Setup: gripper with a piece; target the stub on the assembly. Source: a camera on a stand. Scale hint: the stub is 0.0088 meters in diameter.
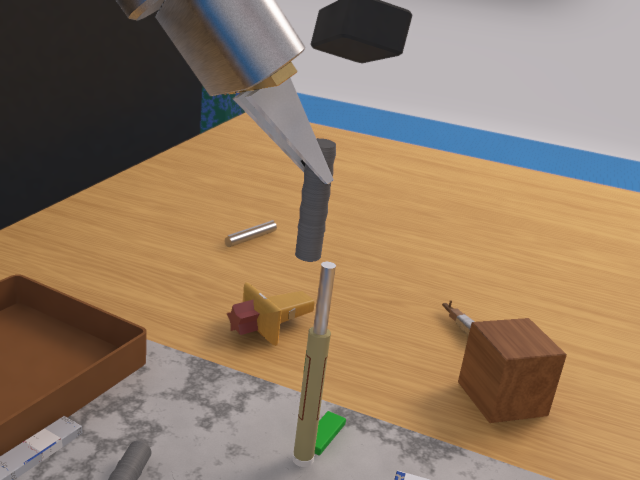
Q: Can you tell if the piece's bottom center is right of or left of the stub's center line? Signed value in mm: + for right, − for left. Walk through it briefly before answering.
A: Bottom at [307, 255], stub at [328, 265]
Gap along the axis ≈ 5.0 mm
Pushed straight on, it lands at [307, 263]
Its miss has a component of 21.6 px left
Scale that way ≈ 1.68 px/mm
Offset = 21.6 / 1.68 = 12.9 mm
=> -12.9

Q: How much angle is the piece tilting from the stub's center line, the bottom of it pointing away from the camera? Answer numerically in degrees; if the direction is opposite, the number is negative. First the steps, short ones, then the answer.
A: If it were straight, the piece would be seen about 64° from end-on
It's seen about 62° from end-on
Its top leans 64 - 62 = 2° closer to the camera, so its bottom points farther from the camera
=> +2

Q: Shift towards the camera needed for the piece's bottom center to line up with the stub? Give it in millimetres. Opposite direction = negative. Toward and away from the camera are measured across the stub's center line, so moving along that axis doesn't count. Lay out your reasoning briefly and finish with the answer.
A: Bottom at [307, 255], stub at [328, 265]
Gap along the axis ≈ 5.0 mm
Pushed straight on, it lands at [307, 263]
Its miss has a component of 0.9 px closer to the camera
Scale that way ≈ 0.75 px/mm
Offset = 0.9 / 0.75 = 1.2 mm
=> -1.2

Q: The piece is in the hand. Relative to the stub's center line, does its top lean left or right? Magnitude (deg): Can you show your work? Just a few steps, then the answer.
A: Bottom at [307, 255]
50 mm back along its center line: [318, 177]
If it were straight, that would be at [317, 176]
The difference has a component of 0.8 px right
At about 1.78 px/mm, that's 0.8 / 1.78 = 0.4 mm
Its top leans asin(0.4 / 50) = 0° that way
=> 0°
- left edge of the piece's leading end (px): [295, 254]
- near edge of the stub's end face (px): [328, 268]
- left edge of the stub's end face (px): [321, 264]
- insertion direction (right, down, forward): [-0.11, 0.90, 0.42]
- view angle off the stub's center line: 64°
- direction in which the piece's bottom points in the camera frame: [-0.12, 0.89, 0.44]
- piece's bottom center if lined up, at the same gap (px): [329, 257]
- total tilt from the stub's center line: 2°
